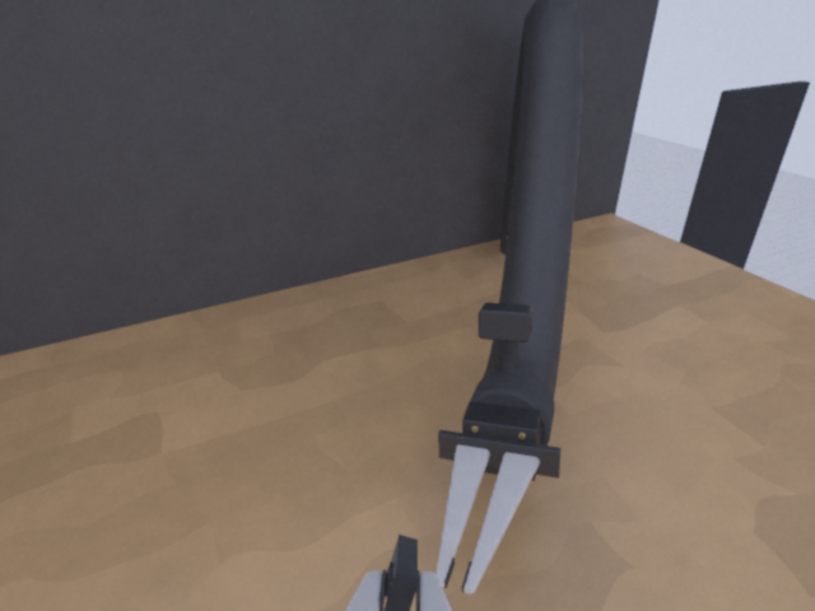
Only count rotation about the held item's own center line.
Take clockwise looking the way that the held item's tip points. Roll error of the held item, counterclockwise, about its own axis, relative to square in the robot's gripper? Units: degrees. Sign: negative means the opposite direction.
-16
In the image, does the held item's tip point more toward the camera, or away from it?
away
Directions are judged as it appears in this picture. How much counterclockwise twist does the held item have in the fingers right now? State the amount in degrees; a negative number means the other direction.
-16
